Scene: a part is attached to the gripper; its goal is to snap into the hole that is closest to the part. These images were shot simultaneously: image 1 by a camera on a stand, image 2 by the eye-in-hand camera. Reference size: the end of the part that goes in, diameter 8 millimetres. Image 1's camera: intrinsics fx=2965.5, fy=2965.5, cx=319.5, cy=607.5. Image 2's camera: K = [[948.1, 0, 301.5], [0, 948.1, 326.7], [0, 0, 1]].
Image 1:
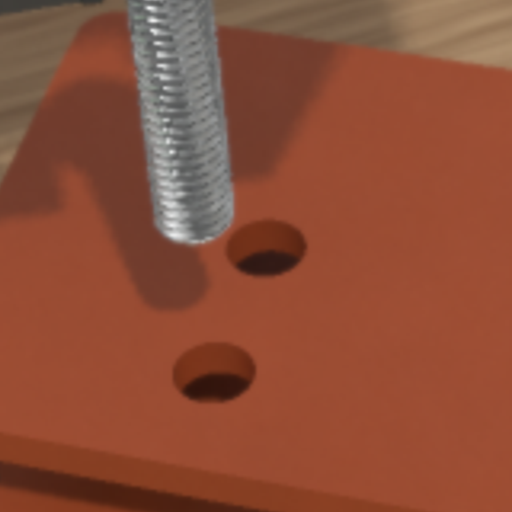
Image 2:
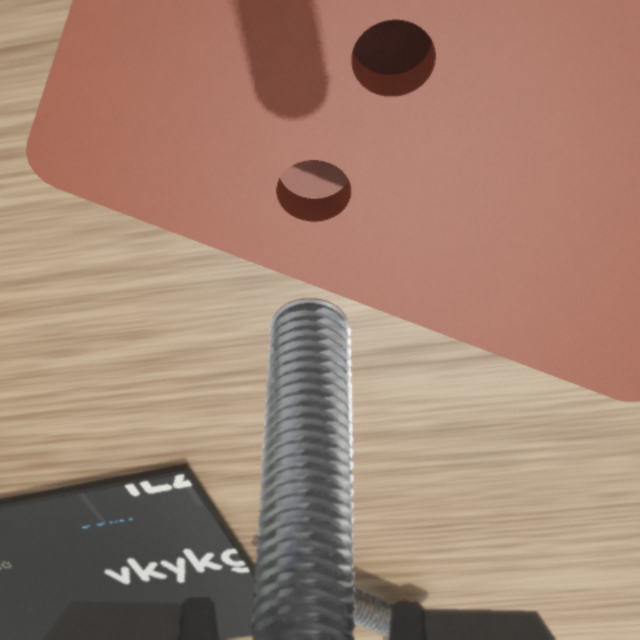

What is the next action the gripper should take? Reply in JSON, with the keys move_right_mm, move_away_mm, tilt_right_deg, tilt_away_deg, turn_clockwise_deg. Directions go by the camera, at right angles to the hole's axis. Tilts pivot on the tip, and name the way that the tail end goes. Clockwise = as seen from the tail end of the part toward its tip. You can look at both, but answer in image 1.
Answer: {"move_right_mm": 0.0, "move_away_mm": 0.0, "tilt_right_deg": 0, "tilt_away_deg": 0, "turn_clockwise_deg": 0}
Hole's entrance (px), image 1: x=214, y=372
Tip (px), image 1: x=194, y=218
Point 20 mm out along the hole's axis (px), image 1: x=197, y=234
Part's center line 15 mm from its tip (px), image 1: x=181, y=104
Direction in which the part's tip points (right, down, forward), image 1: [0.05, 0.62, 0.79]
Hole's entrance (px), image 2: x=313, y=191
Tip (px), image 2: x=310, y=324
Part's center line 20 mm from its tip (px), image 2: x=306, y=489
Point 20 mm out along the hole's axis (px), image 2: x=310, y=308
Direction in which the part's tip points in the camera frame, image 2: [0.02, -0.70, 0.71]
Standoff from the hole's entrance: 22 mm
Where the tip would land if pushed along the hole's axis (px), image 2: x=313, y=191
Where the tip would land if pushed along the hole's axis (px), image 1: x=214, y=372
